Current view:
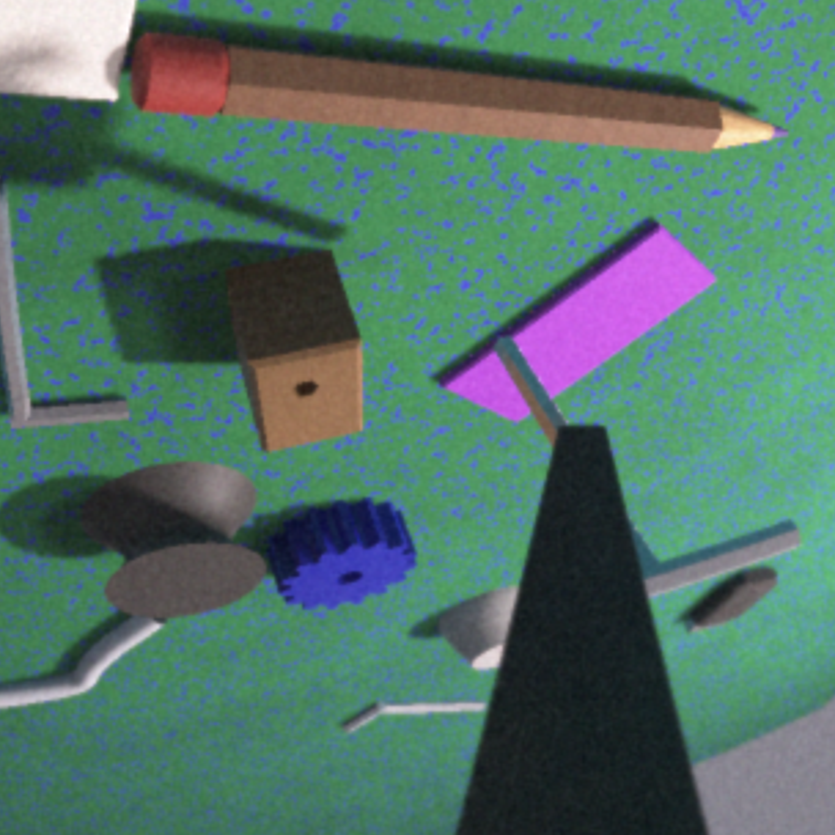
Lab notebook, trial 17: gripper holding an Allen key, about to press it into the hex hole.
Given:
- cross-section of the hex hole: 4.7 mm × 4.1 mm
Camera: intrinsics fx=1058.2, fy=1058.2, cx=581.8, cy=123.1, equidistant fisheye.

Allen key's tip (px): (504, 345)
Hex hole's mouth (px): (305, 389)
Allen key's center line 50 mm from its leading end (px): (630, 543)
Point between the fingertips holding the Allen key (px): (582, 461)
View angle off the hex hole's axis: 56°
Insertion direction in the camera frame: [-0.40, -0.64, 0.66]
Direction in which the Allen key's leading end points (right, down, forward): [-0.38, -0.34, 0.86]
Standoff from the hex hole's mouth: 2.4 mm
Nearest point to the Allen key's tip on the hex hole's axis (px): (308, 401)
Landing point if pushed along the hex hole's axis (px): (499, 334)

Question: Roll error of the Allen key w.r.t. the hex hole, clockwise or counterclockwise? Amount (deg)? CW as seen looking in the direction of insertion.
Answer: Unclear from this view: probably between 30° clockwise and 14° counterclockwise. A closer look or another angle would help.

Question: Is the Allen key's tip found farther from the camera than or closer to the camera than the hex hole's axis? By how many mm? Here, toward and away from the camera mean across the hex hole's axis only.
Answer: Farther, 4.6 mm

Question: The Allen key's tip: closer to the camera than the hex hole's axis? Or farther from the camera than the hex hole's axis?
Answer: Farther

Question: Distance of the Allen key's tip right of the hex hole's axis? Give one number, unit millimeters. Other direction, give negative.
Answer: 32.9

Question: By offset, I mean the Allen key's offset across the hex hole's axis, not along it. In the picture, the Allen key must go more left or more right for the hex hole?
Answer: More left

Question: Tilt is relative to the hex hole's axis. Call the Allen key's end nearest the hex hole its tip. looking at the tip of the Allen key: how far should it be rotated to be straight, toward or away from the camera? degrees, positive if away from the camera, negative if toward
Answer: -21°

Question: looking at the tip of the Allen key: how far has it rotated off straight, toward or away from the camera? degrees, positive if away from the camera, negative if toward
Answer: +21°
